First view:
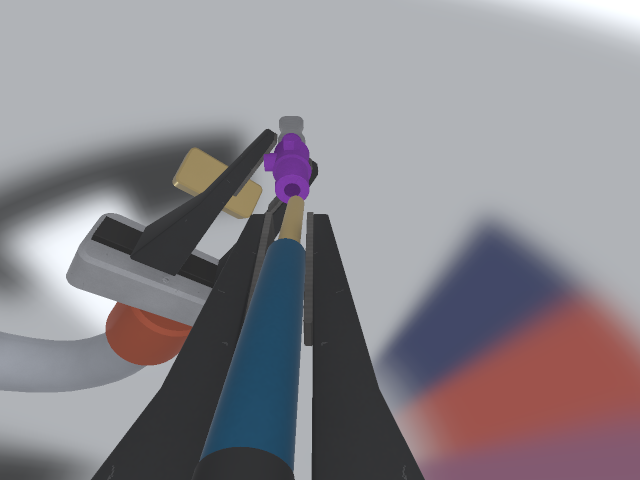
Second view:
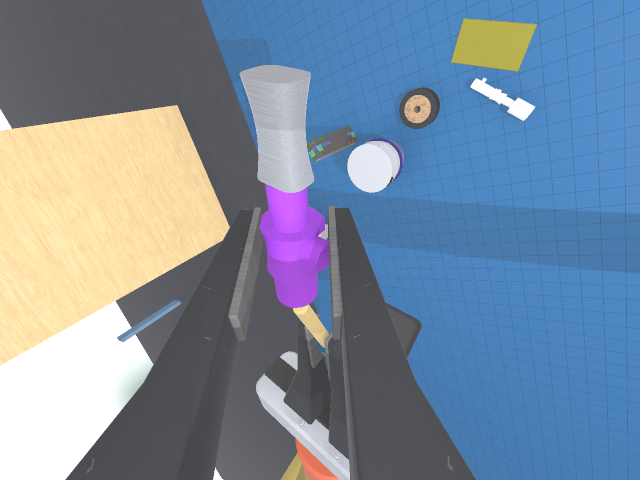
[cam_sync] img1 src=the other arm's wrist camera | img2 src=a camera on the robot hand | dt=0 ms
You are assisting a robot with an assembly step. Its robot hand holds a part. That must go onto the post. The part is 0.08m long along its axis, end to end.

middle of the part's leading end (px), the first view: [292, 190]
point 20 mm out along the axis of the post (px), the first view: [298, 190]
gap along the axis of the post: 13.7 mm
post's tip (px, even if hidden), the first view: [296, 202]
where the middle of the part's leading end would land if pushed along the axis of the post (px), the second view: [306, 304]

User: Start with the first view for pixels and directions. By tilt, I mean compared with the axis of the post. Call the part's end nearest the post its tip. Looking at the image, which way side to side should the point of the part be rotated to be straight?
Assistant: Left

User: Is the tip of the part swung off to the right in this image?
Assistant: Yes.
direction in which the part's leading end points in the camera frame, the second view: [0.03, 0.74, 0.67]
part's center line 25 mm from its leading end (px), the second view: [292, 246]
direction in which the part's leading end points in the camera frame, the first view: [0.06, 0.66, -0.75]
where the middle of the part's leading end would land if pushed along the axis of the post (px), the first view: [290, 198]

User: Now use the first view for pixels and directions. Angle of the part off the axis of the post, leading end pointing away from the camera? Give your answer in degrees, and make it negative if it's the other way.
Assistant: +16

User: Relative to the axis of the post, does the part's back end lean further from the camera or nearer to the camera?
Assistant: nearer
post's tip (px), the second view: [299, 305]
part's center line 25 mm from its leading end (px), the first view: [291, 164]
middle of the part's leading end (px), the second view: [297, 291]
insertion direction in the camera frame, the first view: [0.00, 0.41, -0.91]
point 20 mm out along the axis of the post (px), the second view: [284, 284]

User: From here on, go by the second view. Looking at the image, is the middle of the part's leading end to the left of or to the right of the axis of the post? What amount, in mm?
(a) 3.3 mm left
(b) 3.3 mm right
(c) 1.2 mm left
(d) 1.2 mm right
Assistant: b

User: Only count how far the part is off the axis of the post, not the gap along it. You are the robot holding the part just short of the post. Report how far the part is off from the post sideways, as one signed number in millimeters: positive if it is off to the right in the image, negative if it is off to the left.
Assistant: +3.3 mm
